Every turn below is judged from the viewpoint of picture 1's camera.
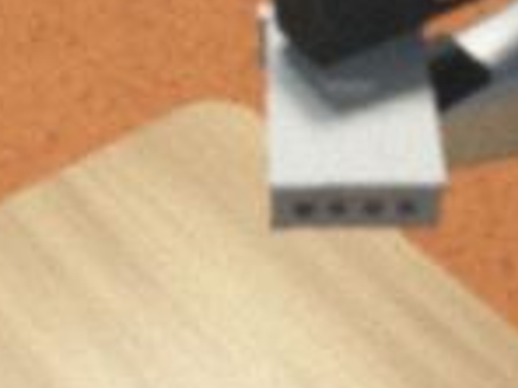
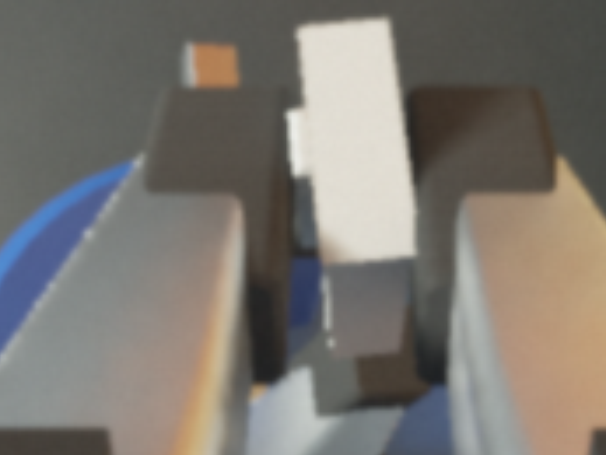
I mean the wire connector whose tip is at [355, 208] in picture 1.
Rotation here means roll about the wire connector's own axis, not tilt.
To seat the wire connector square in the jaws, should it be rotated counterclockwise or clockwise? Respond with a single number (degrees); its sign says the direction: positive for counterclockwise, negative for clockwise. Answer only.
6
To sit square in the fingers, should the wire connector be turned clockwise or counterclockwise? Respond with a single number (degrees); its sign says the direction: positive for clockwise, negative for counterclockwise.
-6
